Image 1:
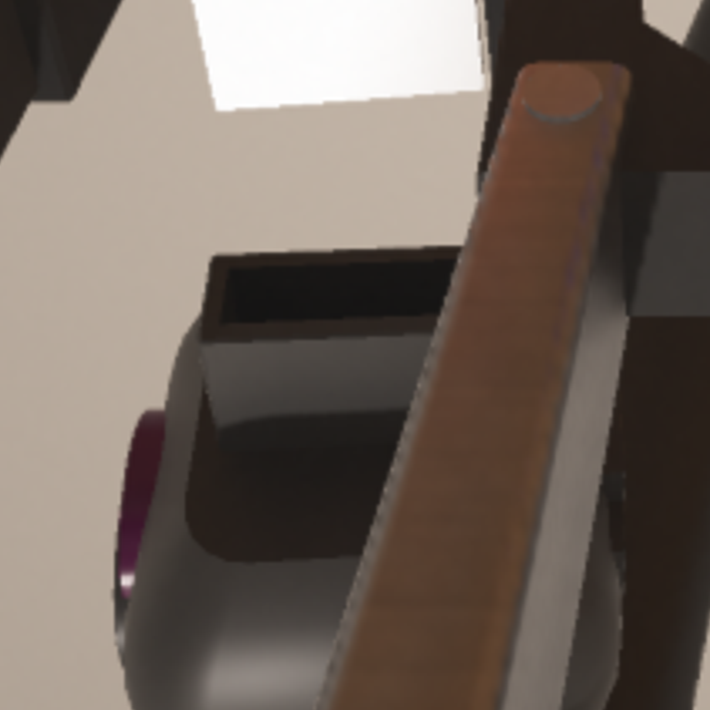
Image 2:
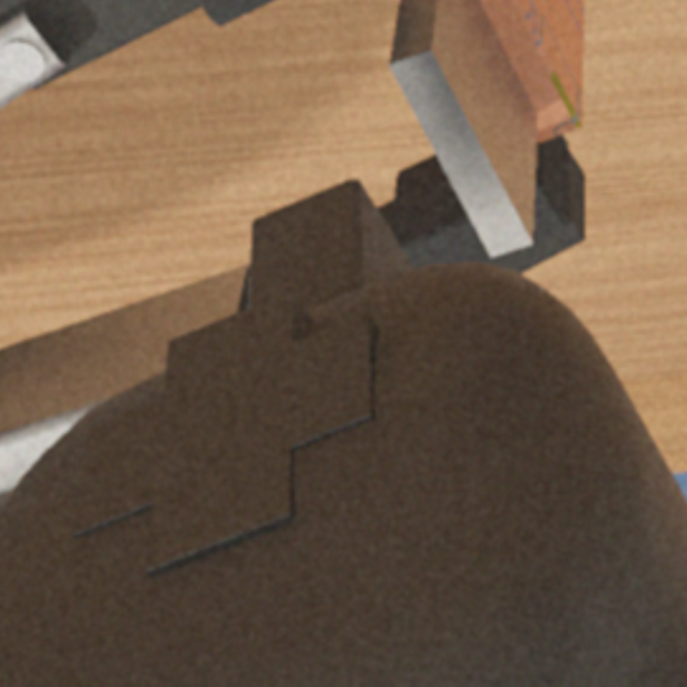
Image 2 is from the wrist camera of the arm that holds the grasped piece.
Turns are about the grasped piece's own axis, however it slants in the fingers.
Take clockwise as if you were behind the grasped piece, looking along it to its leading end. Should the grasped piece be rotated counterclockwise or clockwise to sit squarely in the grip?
Clockwise
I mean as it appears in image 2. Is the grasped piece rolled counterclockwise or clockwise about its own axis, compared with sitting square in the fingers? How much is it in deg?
23.5° counterclockwise
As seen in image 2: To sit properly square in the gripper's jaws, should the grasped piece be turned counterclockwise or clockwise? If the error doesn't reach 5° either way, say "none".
Clockwise
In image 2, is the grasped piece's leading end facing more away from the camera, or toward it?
Away
